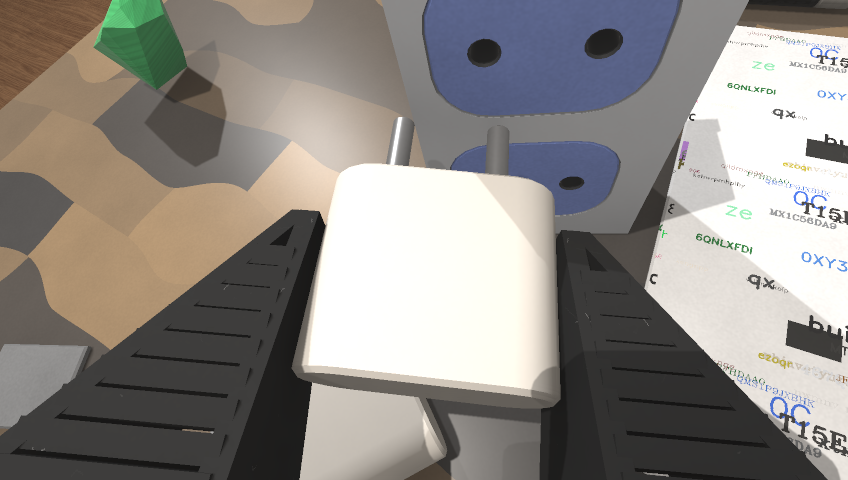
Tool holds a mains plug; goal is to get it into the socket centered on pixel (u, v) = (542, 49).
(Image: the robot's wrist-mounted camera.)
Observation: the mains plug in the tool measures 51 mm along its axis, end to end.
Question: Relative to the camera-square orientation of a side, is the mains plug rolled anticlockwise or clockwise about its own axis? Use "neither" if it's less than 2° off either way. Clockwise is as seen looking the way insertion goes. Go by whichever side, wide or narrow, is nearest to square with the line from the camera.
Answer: neither

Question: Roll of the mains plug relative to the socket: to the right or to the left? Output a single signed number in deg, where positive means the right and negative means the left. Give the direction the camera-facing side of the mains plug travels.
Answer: 10

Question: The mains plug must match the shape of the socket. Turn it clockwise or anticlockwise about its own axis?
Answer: anticlockwise

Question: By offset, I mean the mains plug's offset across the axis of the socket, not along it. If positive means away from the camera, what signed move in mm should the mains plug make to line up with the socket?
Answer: -16 mm

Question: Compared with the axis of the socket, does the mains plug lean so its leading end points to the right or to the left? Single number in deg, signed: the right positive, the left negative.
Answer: 1

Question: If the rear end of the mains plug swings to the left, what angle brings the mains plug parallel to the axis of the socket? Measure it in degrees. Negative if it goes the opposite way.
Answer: -1
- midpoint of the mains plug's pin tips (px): x=451, y=126
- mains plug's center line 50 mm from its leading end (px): x=424, y=384
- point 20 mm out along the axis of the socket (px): x=546, y=144
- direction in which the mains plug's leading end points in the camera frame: [0.11, -0.89, 0.45]
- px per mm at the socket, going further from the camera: 5.2
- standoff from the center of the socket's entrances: 2 mm
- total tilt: 1°
